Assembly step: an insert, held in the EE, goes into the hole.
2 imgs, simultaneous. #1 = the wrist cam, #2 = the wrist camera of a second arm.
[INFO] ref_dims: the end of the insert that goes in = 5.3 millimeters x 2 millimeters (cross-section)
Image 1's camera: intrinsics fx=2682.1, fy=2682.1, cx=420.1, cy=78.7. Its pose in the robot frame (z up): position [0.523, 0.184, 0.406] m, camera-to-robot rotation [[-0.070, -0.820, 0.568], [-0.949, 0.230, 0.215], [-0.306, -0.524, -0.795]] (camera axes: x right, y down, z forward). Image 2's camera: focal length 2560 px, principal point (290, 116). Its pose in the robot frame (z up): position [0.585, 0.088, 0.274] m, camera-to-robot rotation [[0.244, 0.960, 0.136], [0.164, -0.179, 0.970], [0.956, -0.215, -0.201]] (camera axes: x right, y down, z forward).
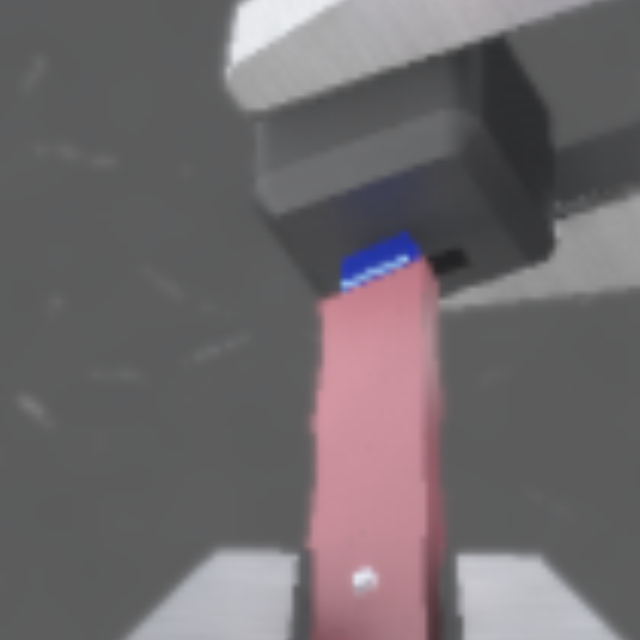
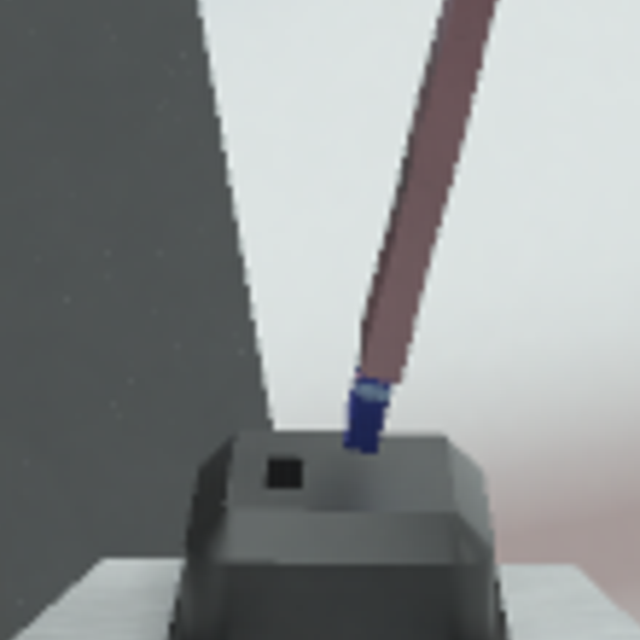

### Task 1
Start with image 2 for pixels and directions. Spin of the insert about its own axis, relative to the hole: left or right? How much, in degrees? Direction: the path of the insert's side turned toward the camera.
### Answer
0.0 degrees
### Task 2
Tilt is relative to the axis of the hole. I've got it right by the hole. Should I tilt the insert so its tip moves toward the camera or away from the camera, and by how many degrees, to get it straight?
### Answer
Tip toward the camera, 7.3°
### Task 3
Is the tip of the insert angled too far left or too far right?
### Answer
Too far left
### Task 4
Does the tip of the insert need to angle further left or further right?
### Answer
Further right
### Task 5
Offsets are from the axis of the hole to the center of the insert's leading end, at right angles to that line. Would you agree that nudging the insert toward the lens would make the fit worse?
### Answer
No
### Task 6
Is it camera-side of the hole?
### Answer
No.
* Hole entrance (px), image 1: (432, 267)
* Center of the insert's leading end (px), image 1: (380, 255)
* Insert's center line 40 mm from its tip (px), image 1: (375, 594)
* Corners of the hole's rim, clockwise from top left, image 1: (393, 269), (459, 246), (472, 264), (406, 287)
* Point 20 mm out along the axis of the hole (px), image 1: (430, 471)
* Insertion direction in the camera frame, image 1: [0.01, -0.66, 0.75]
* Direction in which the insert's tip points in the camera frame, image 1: [0.00, -0.45, 0.89]
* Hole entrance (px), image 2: (284, 472)
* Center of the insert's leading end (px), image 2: (359, 433)
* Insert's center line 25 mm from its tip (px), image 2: (459, 39)
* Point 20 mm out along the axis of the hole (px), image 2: (287, 138)
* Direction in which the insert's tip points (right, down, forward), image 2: [-0.22, 0.93, 0.30]
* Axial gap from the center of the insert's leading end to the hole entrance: 1.8 mm
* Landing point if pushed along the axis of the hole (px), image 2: (359, 462)
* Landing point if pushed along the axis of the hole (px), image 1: (381, 238)
